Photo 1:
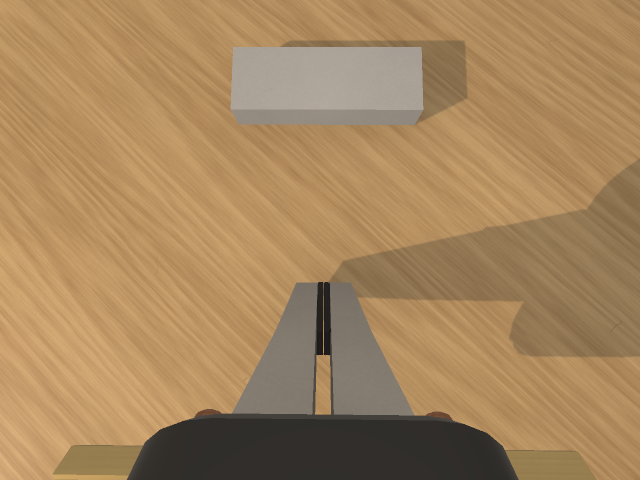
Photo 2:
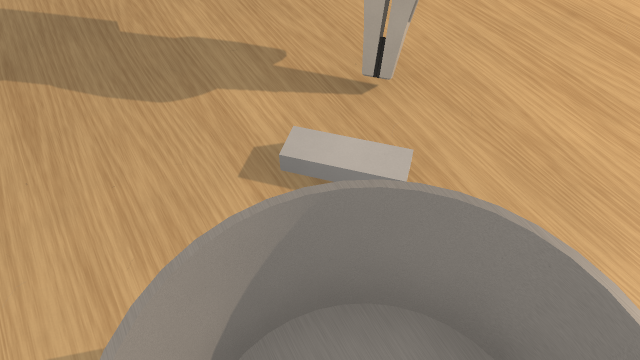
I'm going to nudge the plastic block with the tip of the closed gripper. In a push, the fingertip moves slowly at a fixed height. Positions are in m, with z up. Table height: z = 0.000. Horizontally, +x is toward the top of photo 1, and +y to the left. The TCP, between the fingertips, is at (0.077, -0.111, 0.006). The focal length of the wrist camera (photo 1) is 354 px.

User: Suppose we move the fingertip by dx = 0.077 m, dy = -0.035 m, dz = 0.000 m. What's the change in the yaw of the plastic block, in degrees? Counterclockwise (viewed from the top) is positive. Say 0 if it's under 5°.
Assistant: 27
